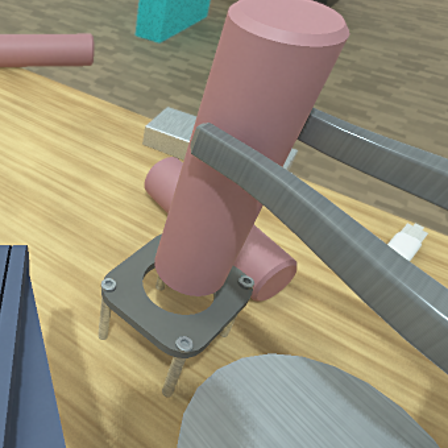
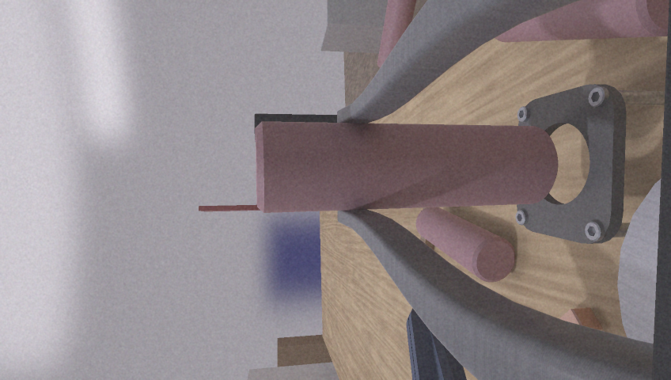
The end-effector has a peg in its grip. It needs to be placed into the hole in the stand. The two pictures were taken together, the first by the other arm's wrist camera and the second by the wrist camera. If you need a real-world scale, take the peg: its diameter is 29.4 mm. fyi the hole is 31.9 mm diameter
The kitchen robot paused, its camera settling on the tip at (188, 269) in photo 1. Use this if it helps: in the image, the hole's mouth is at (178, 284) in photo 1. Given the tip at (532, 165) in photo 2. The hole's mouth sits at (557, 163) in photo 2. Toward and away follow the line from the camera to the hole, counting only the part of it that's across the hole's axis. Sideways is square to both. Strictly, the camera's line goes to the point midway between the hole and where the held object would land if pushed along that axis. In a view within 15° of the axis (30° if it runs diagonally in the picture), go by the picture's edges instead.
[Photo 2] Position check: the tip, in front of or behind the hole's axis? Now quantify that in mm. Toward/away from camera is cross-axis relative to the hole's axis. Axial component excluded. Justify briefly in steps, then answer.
Photo 2: tip at (532, 165), hole at (557, 163)
Photo 1: tip at (188, 269), hole at (178, 284)
Let g be the gap along the axis, d the offset away from photo 2's camera, and s the offset downward in photo 2
s ≈ 0.4 mm
In photo 2 it looks 8.2 mm out along the axis: 0.78 g + 0.62 d = 8.2
In photo 1 it looks 2.2 mm across the axis (right is positive): -0.9 d - 0.43 s = 2.2
Solving: g = 12.6 mm, d = -2.6 mm
Answer: In front, 2.6 mm
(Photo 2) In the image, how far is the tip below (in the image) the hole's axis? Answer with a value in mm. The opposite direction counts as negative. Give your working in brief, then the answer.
Tip at (532, 165), hole at (557, 163)
Gap along the axis ≈ 12.6 mm
Pushed straight in, it lands at (562, 165)
Its miss has a component of 1.2 px toward the bottom of the picture
Scale that way ≈ 2.59 px/mm
Offset = 1.2 / 2.59 = 0.5 mm
Answer: 0.5
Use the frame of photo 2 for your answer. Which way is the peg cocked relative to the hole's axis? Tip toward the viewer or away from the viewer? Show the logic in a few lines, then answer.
Tip at (532, 165)
50 mm back along its center line: (409, 166)
If it were straight, that would be at (406, 165)
The difference has a component of 2.8 px toward the viewer
At about 0.94 px/mm, that's 2.8 / 0.94 = 3.0 mm
Its back end leans asin(3.0 / 50) = 3° that way, so its tip points away from the viewer
Answer: Away
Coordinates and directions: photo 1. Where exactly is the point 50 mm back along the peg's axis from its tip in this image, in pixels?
(225, 176)
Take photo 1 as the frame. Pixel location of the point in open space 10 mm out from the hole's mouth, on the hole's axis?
(183, 269)
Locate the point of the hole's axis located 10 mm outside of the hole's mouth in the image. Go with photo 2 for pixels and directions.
(534, 164)
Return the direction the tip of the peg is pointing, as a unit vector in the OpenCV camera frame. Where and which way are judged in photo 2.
[0.98, -0.02, 0.22]
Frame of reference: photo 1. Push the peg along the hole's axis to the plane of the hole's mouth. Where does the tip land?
(183, 288)
